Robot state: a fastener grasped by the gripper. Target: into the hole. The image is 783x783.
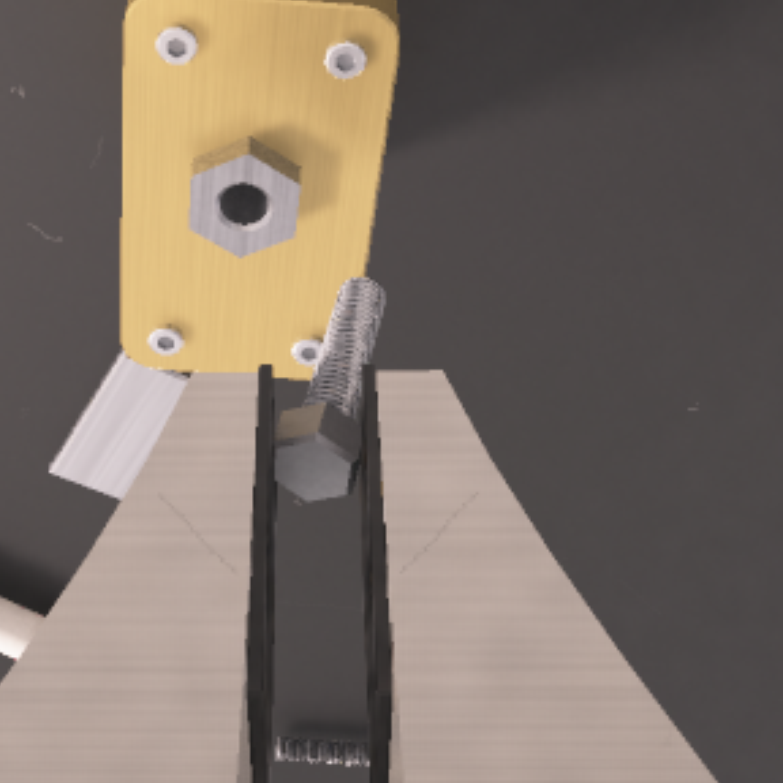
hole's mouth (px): x=243, y=207
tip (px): x=362, y=294
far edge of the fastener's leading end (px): x=361, y=313
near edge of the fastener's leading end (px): x=363, y=275
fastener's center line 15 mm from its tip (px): x=335, y=388
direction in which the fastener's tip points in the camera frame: [0.20, -0.67, 0.72]
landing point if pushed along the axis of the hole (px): x=359, y=227
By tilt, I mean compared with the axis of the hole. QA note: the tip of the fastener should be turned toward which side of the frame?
Left
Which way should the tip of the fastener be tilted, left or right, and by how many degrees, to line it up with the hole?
Left, 12 degrees
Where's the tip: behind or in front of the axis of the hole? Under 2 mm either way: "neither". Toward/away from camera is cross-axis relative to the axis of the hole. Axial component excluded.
behind
